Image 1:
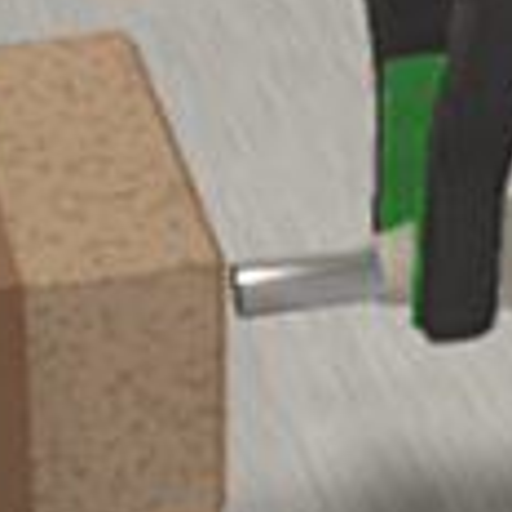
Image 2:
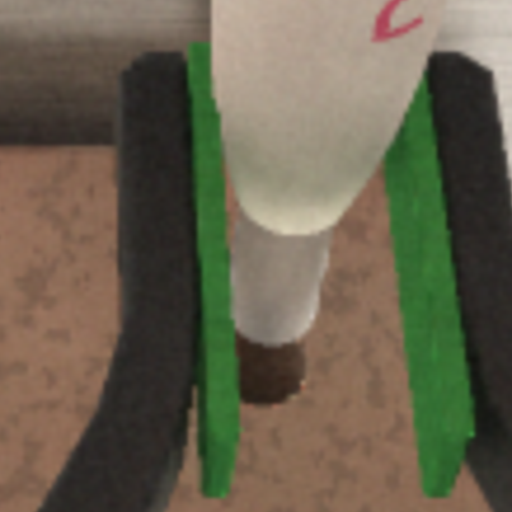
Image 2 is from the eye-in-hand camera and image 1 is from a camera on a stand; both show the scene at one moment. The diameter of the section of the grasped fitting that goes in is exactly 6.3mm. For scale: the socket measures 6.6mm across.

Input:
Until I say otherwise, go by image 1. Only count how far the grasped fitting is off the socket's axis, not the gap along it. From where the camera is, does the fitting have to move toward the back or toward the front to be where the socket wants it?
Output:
front
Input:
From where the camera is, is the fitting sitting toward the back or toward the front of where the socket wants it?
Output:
back
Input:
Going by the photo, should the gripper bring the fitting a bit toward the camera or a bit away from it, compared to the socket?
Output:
A bit toward the camera, 0.7 mm.
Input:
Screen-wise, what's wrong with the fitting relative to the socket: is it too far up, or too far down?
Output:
It's too far down on the screen.
